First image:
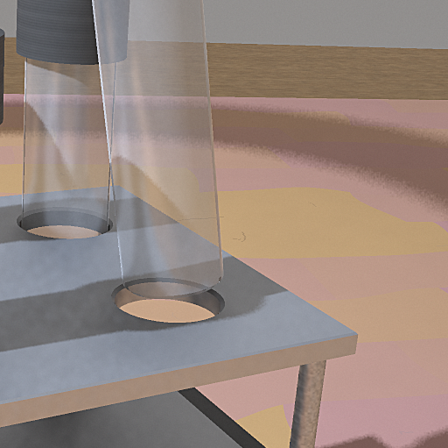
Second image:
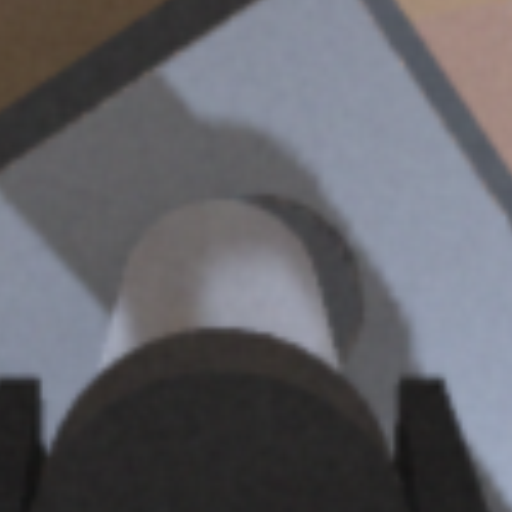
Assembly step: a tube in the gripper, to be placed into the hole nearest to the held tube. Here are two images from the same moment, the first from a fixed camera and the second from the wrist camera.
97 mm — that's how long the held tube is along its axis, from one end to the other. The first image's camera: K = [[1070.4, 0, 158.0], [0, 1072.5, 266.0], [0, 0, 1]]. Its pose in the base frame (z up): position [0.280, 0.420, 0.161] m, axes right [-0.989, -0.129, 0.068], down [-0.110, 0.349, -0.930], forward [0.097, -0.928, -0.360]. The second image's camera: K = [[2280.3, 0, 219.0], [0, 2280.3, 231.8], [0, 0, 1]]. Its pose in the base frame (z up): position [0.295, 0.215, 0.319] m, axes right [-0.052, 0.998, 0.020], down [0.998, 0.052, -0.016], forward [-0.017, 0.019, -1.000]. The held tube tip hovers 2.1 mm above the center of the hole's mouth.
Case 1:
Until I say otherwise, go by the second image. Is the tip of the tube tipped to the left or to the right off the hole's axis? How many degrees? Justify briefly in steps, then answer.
Tip at [219, 295]
50 mm back along its center line: [219, 399]
If it were straight, that would be at [232, 302]
The difference has a component of 12.1 px to the left
At about 12.08 px/mm, that's 12.1 / 12.08 = 1.0 mm
Its tail end leans asin(1.0 / 50) = 1° that way, so its tip points to the right
Final answer: right, 1°
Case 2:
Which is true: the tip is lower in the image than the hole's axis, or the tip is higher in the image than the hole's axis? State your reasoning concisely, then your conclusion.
Tip at [219, 295], hole at [256, 301]
Gap along the axis ≈ 2.1 mm
Pushed straight in, it lands at [219, 295]
Its miss has a component of 6.1 px toward the top of the picture
Scale that way ≈ 9.48 px/mm
Offset = 6.1 / 9.48 = 0.6 mm
Final answer: higher
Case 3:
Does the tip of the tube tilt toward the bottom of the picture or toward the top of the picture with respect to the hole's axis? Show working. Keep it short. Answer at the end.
Tip at [219, 295]
50 mm back along its center line: [219, 399]
If it were straight, that would be at [232, 302]
The difference has a component of 97.2 px toward the bottom of the picture
At about 12.09 px/mm, that's 97.2 / 12.09 = 8.0 mm
Its tail end leans asin(8.0 / 50) = 9° that way, so its tip points toward the top of the picture
Final answer: up
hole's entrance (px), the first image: [168, 299]
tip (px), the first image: [173, 282]
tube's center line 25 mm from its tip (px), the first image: [162, 161]
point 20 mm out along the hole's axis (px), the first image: [175, 203]
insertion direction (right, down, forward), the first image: [-0.07, 0.93, 0.36]
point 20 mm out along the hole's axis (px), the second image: [264, 304]
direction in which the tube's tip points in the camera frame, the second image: [0.00, -0.14, 0.99]
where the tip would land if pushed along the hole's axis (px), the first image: [172, 291]
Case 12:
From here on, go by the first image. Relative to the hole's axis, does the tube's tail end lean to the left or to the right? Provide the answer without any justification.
left
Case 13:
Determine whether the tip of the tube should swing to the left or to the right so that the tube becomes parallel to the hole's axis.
left
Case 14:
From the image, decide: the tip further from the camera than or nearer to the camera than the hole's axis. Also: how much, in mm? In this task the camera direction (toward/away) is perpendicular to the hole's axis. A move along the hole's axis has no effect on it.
further, 3.9 mm
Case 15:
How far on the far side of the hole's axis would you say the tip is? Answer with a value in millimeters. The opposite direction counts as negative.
3.9
